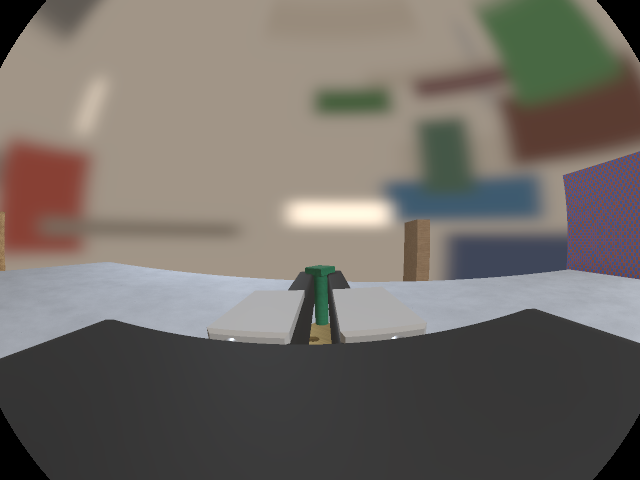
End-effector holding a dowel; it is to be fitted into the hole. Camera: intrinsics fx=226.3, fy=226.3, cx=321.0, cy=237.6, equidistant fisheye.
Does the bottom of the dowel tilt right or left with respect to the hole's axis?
right
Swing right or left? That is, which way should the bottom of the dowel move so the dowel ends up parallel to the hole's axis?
left
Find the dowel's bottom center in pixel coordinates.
(322, 323)
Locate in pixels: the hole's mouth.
(312, 339)
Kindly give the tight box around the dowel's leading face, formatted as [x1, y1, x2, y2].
[315, 320, 328, 325]
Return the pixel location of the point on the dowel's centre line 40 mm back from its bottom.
(320, 267)
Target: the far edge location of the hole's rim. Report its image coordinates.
(313, 336)
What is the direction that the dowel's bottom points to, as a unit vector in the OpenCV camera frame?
[0.03, 1.00, 0.00]
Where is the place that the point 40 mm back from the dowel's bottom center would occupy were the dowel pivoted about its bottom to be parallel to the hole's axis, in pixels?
(322, 267)
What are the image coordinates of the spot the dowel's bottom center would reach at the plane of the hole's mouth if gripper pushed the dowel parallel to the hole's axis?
(321, 340)
